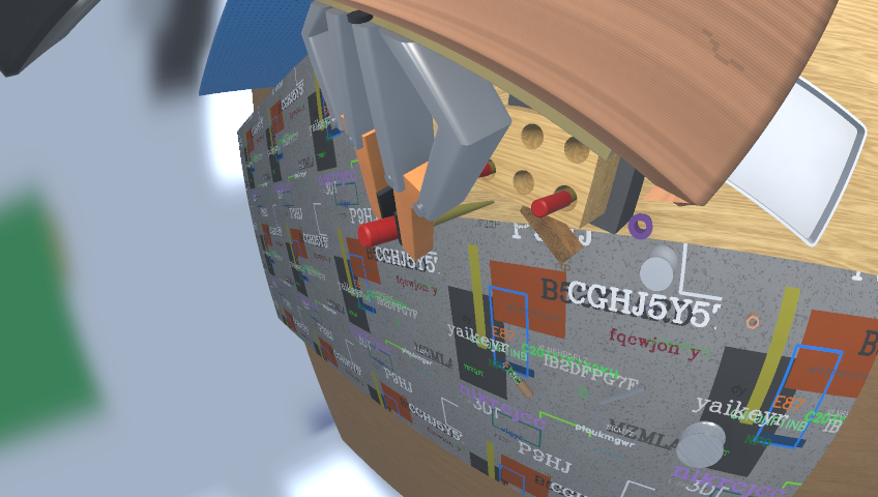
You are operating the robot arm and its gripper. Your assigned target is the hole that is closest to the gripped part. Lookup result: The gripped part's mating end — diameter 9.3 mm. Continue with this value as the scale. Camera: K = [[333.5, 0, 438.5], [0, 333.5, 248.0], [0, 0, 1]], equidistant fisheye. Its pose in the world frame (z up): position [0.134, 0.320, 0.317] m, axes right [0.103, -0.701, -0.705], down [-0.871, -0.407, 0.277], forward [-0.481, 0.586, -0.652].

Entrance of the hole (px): [523, 182]
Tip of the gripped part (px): [493, 201]
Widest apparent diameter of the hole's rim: 25 px
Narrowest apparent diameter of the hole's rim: 21 px
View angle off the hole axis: 32°
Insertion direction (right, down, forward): [0.71, -0.28, 0.65]
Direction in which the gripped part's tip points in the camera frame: [0.73, -0.26, 0.64]
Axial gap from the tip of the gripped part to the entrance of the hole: 43.1 mm
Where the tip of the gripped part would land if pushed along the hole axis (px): [529, 191]
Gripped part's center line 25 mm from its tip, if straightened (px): [465, 210]
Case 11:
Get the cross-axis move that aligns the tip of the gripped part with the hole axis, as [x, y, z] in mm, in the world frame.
[4.2, 6.2, 0.0]
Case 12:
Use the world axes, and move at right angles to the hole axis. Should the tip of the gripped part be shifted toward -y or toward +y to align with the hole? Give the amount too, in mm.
6.2 mm +y
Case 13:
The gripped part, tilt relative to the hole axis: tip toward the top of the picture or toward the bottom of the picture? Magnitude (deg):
1° down
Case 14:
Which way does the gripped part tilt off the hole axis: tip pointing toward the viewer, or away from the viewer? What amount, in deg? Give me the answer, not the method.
1° toward
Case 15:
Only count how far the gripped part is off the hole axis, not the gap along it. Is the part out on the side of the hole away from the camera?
No
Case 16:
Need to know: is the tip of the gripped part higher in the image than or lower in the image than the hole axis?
Lower
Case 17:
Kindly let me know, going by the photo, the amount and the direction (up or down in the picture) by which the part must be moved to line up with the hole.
Up, 6.8 mm
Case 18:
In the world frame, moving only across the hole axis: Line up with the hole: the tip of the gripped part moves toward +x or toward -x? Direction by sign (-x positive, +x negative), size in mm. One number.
-4.2
